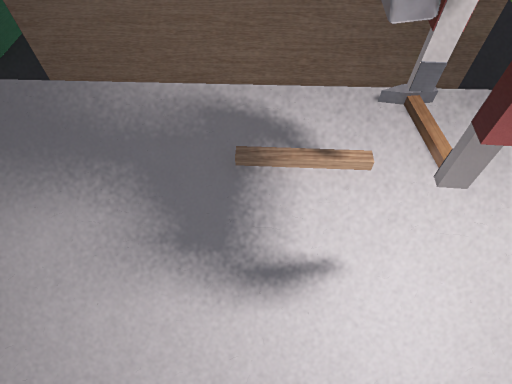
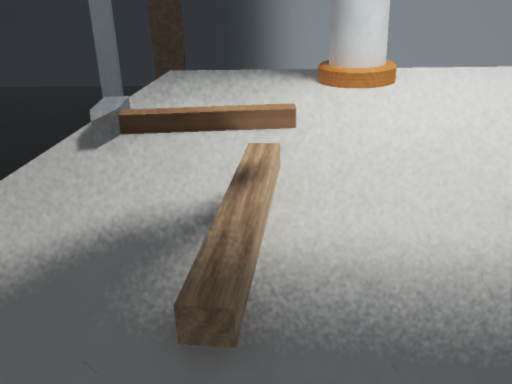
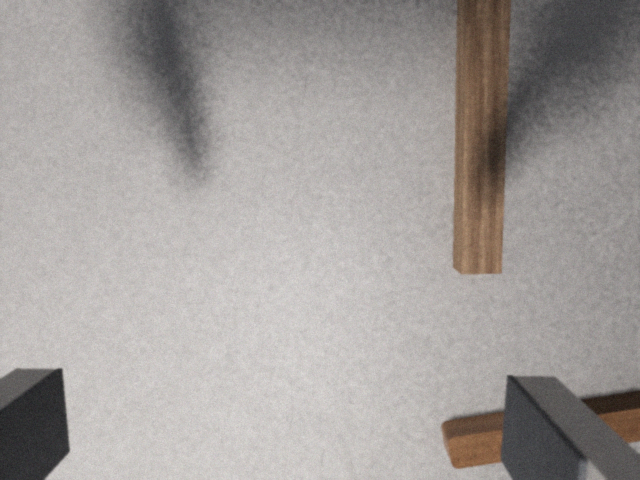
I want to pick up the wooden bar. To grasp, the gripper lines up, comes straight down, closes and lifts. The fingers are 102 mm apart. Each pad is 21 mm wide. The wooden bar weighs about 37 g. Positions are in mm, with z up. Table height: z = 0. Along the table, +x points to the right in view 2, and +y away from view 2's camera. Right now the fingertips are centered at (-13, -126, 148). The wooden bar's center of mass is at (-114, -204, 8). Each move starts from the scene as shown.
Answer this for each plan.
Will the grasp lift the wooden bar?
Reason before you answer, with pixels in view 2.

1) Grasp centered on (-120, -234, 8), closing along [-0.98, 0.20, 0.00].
Open fingertips: (126, 234) and (345, 249)
Their height above the table: 8 mm
Way in: clear.
The fingers overlap it by 8 mm from their tips.
Width at the pads: 22 mm
Once gripped, the pads press on it head-on.
Weight: about 37 g
Center of mass: (244, 213), 31 mm horizontally from the middle of where it's gripped
The pads can hold that.
Answer: Yes

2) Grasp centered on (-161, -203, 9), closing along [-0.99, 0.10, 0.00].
Open fingertips: (56, 212) and (252, 215)
Their height above the table: 9 mm
Way in: a finger hits the wooden bar at (254, 195).
Answer: No
